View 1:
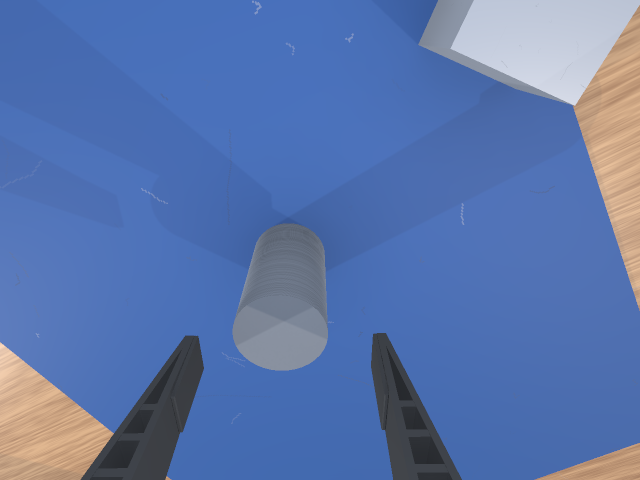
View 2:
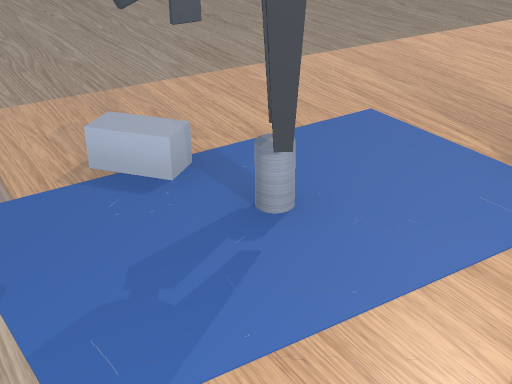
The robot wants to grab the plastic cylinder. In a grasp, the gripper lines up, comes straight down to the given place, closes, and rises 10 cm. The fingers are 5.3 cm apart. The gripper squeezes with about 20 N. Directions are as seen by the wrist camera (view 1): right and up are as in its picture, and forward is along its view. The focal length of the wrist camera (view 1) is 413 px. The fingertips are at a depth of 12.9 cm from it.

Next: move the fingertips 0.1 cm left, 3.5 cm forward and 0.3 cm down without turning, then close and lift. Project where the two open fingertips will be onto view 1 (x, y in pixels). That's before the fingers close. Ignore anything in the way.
[224, 337] and [358, 335]

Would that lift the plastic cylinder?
No

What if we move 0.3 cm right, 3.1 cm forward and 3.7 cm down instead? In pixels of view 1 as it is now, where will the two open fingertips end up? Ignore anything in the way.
[232, 425] and [370, 423]
